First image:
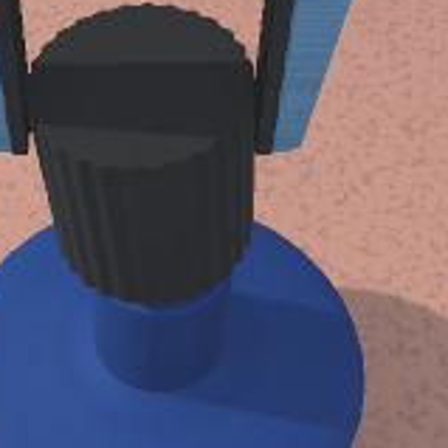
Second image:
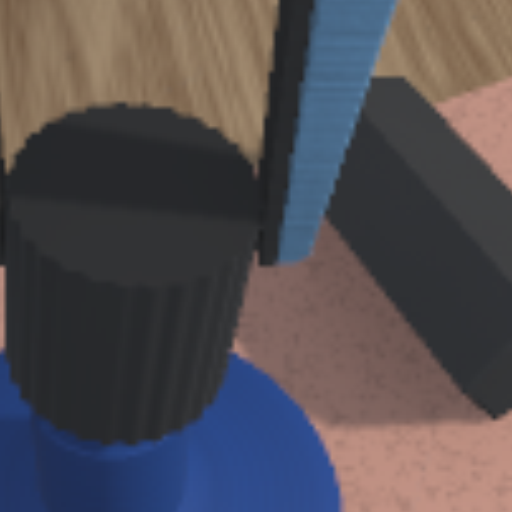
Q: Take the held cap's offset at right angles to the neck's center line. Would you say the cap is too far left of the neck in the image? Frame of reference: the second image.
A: No
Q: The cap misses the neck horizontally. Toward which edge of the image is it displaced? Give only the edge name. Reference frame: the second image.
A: right
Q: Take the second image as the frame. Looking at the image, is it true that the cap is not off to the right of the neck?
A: No
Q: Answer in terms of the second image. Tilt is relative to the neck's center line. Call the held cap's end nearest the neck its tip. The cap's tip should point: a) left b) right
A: b
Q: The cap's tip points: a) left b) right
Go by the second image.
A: a
